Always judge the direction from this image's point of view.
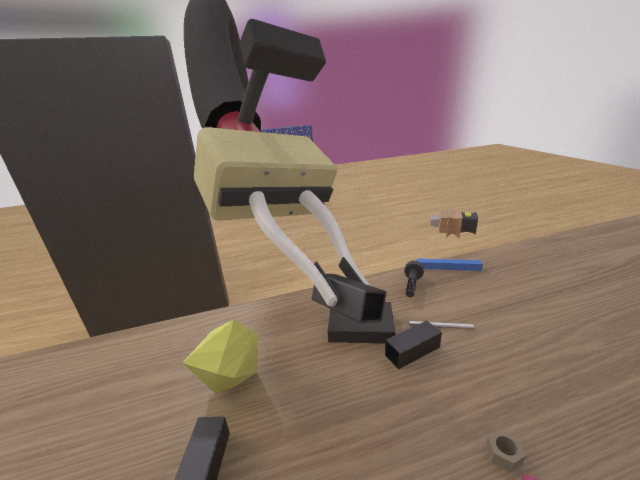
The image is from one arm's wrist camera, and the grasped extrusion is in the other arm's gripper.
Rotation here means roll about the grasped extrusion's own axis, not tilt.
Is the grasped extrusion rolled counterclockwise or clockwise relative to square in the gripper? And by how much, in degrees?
13° clockwise
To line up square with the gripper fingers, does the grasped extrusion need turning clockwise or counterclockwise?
counterclockwise
